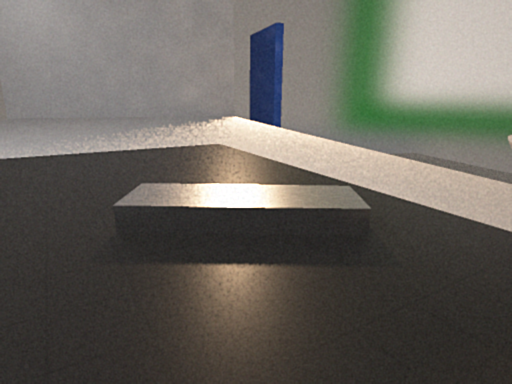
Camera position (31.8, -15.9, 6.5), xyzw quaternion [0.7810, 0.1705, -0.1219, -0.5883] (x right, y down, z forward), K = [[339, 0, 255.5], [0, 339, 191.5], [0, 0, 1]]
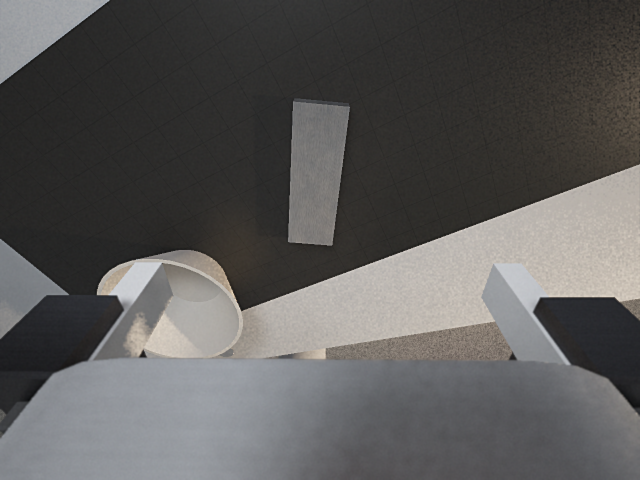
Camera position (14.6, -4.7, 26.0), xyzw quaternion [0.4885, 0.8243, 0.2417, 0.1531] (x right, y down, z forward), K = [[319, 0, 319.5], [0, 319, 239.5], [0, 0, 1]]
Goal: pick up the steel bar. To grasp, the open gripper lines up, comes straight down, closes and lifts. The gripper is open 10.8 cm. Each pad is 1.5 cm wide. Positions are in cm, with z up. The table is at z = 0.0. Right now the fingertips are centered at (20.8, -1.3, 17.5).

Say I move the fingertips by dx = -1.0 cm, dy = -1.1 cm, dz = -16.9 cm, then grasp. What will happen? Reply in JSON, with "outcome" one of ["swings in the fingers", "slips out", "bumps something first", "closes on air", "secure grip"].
{"outcome": "swings in the fingers"}

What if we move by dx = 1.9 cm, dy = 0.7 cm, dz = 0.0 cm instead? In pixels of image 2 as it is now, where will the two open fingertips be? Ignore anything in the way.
(176, 318) and (462, 319)

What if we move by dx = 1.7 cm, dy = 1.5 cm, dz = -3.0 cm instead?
(220, 272) and (455, 273)

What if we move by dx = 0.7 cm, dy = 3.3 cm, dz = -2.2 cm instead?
(262, 283) and (510, 284)

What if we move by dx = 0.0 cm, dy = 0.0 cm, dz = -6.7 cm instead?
(222, 193) and (430, 193)

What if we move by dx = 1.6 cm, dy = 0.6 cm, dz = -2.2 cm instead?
(195, 273) and (446, 274)

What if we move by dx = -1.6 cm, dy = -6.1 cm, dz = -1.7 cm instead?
(11, 135) and (352, 133)

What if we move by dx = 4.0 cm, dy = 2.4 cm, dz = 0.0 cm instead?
(203, 360) and (459, 362)

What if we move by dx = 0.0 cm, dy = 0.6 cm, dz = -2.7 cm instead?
(211, 241) and (470, 242)
